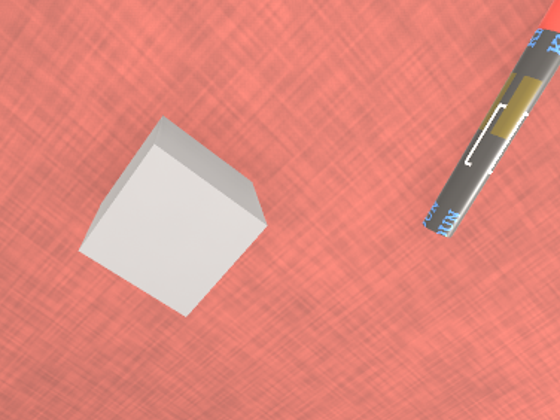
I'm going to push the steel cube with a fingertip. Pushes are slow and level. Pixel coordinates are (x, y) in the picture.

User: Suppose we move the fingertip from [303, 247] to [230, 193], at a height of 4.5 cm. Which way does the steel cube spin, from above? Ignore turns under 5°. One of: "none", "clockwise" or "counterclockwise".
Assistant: counterclockwise
